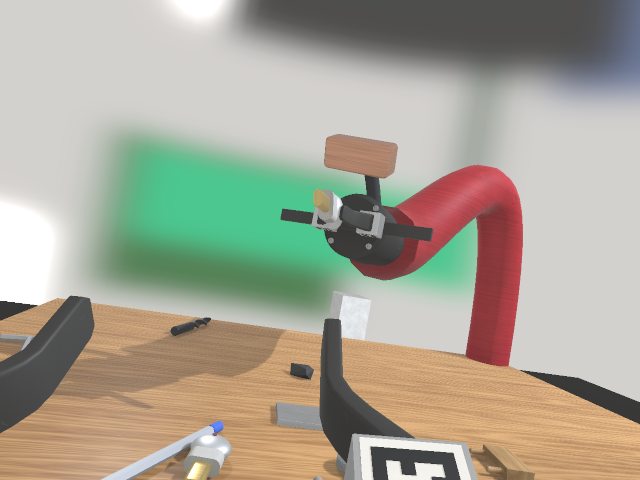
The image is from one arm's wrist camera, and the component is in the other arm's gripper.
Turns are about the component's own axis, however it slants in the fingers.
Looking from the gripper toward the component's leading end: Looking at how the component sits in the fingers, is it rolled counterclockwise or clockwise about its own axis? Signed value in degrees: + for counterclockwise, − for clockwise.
-10.1

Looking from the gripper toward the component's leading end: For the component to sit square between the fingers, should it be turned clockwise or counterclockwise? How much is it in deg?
10.1° counterclockwise

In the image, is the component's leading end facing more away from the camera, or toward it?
Toward
